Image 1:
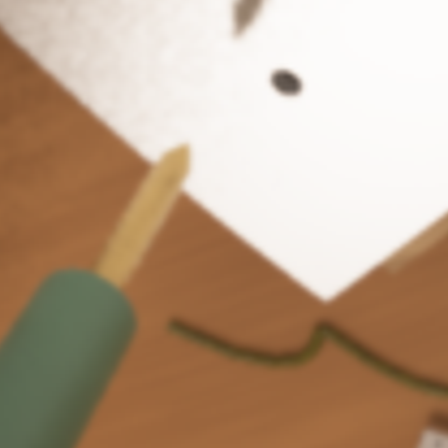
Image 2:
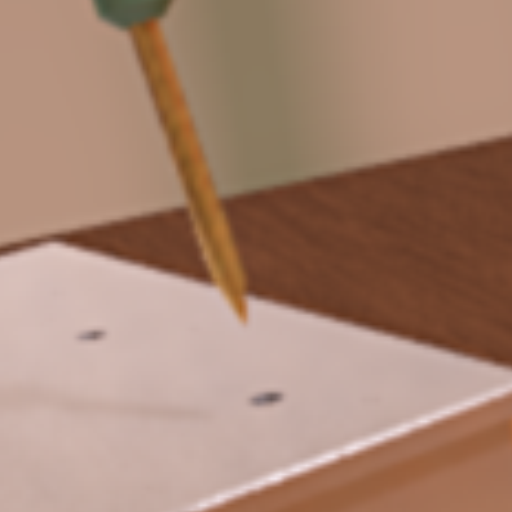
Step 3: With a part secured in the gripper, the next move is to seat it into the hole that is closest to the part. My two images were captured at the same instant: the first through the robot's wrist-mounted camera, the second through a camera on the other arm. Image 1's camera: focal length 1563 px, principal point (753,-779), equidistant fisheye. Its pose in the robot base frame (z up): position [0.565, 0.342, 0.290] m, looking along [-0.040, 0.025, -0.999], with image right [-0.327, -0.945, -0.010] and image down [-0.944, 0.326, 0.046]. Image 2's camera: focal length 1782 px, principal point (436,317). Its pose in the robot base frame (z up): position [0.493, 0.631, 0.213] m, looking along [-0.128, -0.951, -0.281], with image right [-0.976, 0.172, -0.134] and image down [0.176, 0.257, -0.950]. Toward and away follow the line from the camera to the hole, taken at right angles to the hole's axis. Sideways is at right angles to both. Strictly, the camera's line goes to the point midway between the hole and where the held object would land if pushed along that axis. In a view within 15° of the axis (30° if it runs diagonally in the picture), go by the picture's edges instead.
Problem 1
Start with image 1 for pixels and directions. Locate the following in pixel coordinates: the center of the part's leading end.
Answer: (188,143)
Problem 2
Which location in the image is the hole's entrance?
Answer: (286,83)
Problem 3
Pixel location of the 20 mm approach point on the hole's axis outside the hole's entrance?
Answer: (233,186)
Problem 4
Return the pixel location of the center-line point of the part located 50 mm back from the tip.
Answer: (42,385)
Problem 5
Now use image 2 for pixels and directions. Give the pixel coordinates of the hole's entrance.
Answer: (266,398)
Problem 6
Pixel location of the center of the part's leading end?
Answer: (244,323)
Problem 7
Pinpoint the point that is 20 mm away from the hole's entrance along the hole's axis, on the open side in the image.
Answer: (239,239)
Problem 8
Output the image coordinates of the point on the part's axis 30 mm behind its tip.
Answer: (159,72)
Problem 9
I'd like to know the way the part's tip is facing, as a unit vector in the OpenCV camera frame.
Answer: [0.31, 0.94, 0.14]
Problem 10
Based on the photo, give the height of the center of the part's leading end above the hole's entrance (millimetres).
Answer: 12.0 mm
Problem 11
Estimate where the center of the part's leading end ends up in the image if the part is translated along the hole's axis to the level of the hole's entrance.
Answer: (261,420)
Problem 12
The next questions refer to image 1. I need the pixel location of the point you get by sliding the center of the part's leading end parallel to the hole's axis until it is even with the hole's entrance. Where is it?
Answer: (222,85)
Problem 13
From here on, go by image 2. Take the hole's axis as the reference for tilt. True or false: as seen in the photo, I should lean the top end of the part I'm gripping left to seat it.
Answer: False
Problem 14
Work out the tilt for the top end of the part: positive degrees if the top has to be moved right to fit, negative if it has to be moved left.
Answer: +8.9°
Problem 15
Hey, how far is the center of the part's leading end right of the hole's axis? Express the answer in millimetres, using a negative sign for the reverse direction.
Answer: -1.1
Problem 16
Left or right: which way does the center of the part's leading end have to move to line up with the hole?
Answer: right
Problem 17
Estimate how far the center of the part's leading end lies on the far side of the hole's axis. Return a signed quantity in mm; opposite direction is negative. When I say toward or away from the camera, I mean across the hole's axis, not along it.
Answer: -7.9
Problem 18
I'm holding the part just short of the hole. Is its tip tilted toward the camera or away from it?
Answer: Toward the camera.
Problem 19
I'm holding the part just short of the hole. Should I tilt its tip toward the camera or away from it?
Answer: Away from the camera.
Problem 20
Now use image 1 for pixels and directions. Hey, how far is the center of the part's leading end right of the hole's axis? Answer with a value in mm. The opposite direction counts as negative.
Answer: -6.1
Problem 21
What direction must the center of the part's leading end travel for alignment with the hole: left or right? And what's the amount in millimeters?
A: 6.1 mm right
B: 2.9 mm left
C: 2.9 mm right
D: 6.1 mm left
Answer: A
